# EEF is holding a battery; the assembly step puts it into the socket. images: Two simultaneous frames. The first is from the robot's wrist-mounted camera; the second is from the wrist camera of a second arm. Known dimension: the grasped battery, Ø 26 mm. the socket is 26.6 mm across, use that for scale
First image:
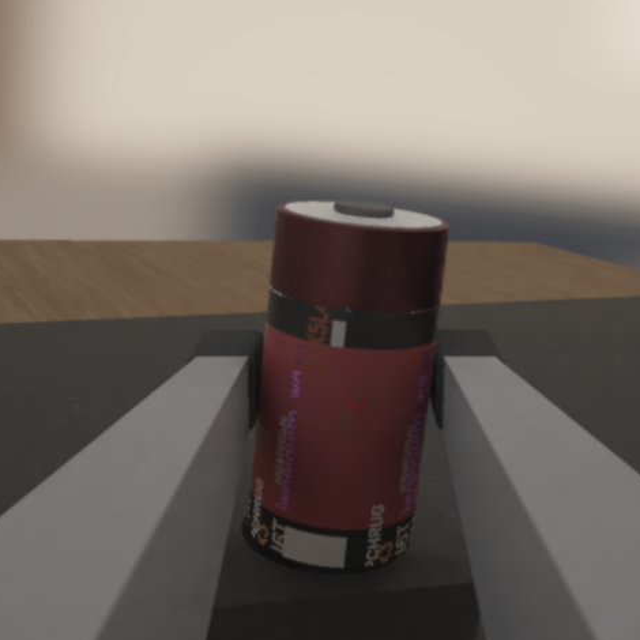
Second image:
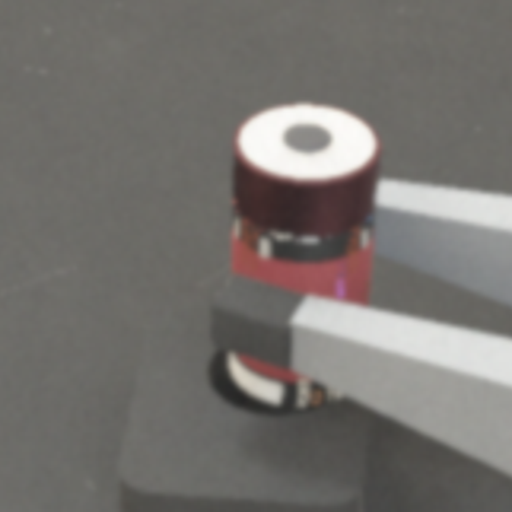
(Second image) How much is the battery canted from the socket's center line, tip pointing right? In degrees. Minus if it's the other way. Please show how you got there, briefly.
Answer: Tip at (296,363)
50 mm back along its center line: (307,141)
If it were straight, that would be at (307,141)
The difference has a component of 0.0 px left
At about 5.7 px/mm, that's 0.0 / 5.7 = 0.0 mm
Its top leans asin(0.0 / 50) = 0° that way
So: 0
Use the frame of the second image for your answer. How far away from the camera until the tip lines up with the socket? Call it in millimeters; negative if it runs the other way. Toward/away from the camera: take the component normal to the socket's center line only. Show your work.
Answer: The second image: tip at (296,363), socket at (274,372)
The first image: tip at (329,527), socket at (323,531)
Let g be the gap along the axis, d the offset away from the second image's camera, and s the offset to the right in the second image
s ≈ 4.2 mm
In the second image it looks 1.8 mm out along the axis: 0.78 g + 0.63 d - 0.01 s = 1.8
In the first image it looks 1.0 mm across the axis (right is positive): 0.92 d + 0.4 s = 1.0
Solving: g = 3.0 mm, d = -0.7 mm
So: 0.7
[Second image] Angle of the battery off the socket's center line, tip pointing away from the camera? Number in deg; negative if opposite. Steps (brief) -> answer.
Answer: Tip at (296,363)
50 mm back along its center line: (307,141)
If it were straight, that would be at (307,141)
The difference has a component of 0.0 px towards the camera
At about 2.98 px/mm, that's 0.0 / 2.98 = 0.0 mm
Its top leans asin(0.0 / 50) = 0° that way
So: 0
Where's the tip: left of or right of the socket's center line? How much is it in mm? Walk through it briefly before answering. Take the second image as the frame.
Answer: Tip at (296,363), socket at (274,372)
Gap along the axis ≈ 3.0 mm
Pushed straight in, it lands at (296,375)
Its miss has a component of 21.6 px right
Scale that way ≈ 5.11 px/mm
Offset = 21.6 / 5.11 = 4.2 mm
So: 4.2 mm right
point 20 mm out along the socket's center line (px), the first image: (335,414)
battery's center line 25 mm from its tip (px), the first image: (346,374)
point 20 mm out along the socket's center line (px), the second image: (277,289)
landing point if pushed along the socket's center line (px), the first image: (328,544)
